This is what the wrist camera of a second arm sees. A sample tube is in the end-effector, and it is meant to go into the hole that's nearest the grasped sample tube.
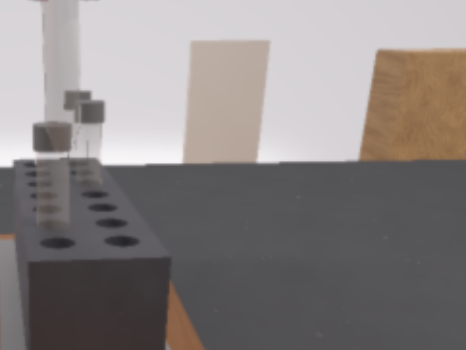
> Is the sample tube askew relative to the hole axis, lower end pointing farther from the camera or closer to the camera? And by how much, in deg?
farther, 2.4 deg
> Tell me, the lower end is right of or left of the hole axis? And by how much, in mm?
right, 2 mm
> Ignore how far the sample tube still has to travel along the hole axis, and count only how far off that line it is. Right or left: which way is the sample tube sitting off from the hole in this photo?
right
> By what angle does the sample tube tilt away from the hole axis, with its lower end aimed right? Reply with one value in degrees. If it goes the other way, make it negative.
1.4
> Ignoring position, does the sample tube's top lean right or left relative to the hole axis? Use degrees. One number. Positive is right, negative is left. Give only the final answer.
-1.4
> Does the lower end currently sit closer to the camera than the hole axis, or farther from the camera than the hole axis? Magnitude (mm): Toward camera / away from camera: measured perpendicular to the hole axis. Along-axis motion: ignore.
Hard to tell from this view: somewhere between 6 mm farther and 18 mm farther. I'd look again from closer, or from another side.
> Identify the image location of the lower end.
[63, 158]
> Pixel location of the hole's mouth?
[57, 243]
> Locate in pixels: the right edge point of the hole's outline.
[75, 243]
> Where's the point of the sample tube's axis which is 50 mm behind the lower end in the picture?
[60, 29]
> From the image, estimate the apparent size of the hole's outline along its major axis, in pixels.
36 px
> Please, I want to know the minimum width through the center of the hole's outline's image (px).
11 px
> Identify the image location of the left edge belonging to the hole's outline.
[39, 243]
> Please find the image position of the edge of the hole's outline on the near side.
[57, 248]
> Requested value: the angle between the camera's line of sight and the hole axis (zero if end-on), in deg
72.1 deg
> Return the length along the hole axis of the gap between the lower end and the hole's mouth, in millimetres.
34 mm
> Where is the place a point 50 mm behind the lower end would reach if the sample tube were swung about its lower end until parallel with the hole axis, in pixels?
[64, 29]
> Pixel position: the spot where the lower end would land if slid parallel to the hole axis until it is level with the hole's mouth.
[63, 236]
